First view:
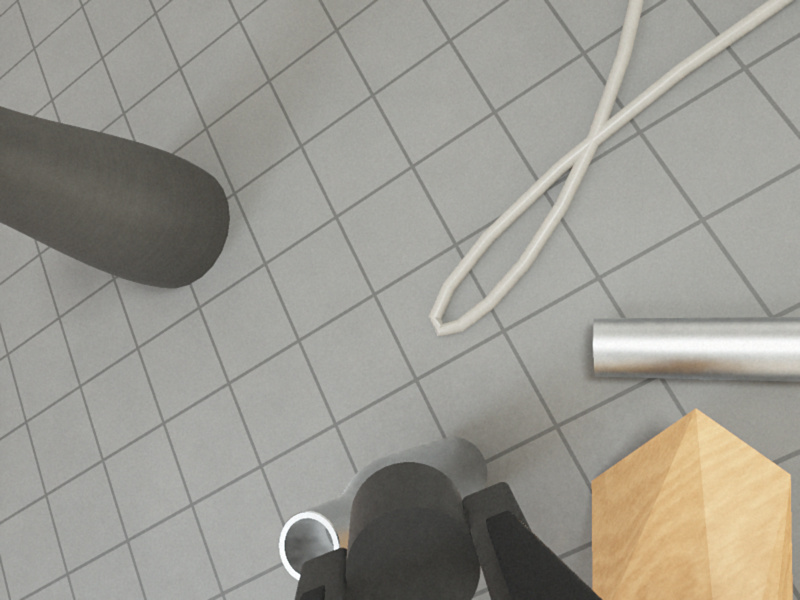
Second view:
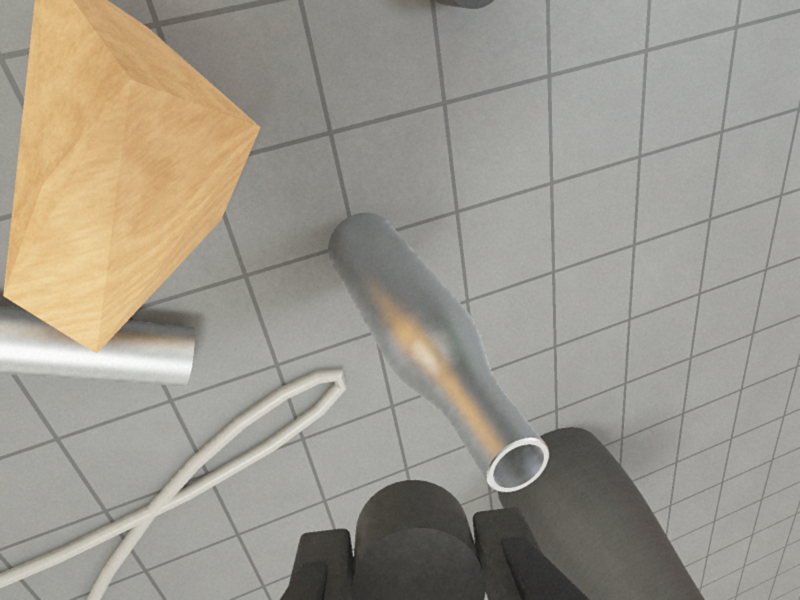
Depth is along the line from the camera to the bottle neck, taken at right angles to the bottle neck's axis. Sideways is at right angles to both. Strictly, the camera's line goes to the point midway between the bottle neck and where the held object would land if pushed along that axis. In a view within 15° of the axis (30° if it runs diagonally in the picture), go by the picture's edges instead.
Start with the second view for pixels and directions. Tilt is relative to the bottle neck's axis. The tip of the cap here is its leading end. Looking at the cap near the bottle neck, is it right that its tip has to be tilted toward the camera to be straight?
Yes

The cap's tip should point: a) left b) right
a

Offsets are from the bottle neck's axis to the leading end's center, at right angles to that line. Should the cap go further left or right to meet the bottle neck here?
right
